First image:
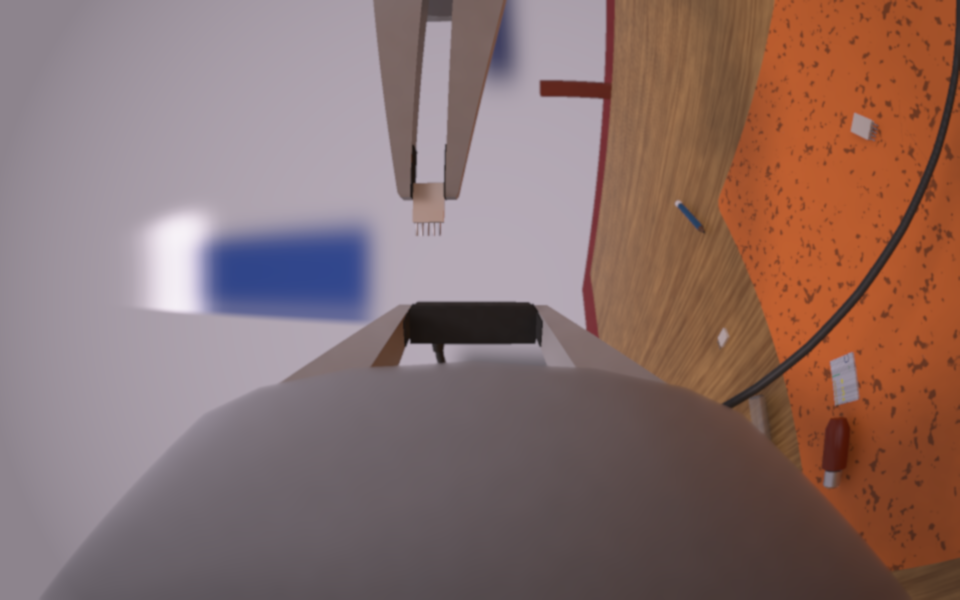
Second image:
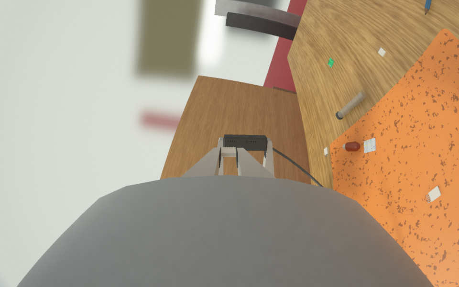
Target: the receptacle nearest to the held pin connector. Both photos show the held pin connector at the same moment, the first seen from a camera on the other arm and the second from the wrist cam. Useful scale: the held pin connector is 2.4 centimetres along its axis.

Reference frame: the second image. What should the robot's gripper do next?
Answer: Move the held pin connector 4.3 mm right and 1.6 mm toward the bottom of the picture. Then push it straight in.
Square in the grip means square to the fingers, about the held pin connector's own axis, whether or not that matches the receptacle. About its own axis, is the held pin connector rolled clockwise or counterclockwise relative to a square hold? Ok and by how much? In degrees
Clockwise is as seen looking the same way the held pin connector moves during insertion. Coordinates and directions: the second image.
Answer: 0°
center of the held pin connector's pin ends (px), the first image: (428, 236)
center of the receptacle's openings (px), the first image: (437, 302)
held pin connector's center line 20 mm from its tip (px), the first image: (429, 191)
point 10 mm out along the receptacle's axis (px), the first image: (437, 279)
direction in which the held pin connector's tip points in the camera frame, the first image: [-0.02, 0.99, 0.10]
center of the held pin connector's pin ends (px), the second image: (228, 147)
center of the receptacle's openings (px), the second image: (232, 141)
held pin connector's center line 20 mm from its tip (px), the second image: (228, 153)
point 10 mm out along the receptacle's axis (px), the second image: (232, 143)
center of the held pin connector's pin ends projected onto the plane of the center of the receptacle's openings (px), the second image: (229, 140)
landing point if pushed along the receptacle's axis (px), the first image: (428, 302)
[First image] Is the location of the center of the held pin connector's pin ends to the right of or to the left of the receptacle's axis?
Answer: left
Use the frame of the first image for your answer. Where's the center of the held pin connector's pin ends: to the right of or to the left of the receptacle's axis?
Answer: left
